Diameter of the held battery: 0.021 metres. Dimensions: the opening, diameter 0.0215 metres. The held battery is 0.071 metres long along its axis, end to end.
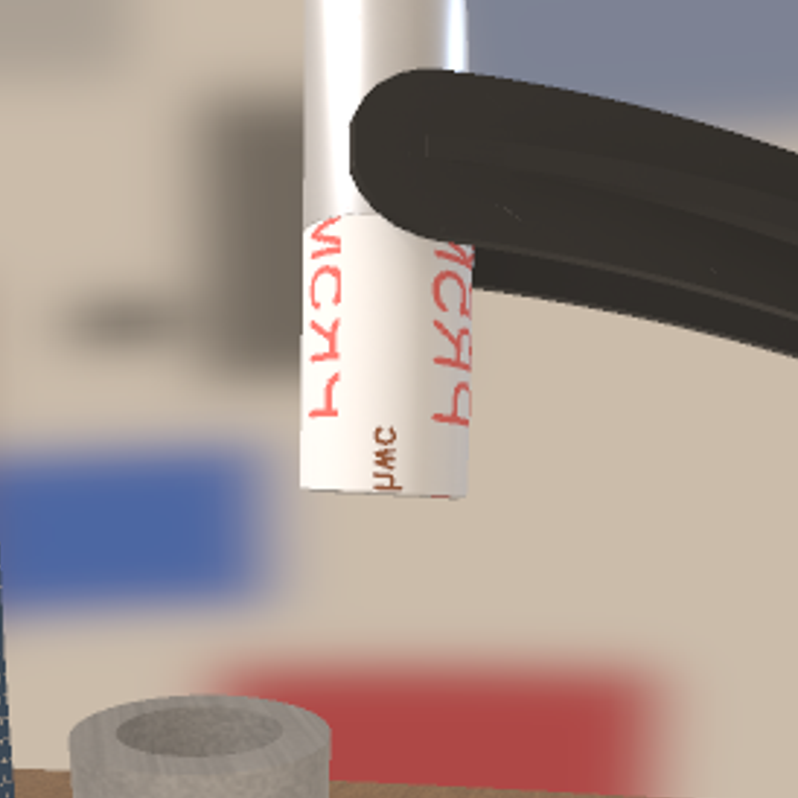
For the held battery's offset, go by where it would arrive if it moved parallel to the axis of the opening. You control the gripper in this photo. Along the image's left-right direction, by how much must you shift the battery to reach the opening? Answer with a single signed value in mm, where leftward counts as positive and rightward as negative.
+22.9 mm

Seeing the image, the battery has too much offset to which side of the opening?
The right

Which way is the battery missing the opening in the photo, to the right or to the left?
It's missing it to the right.

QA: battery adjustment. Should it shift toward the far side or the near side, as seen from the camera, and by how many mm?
Near side, 5.8 mm

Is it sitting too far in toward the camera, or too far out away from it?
Too far out away from it
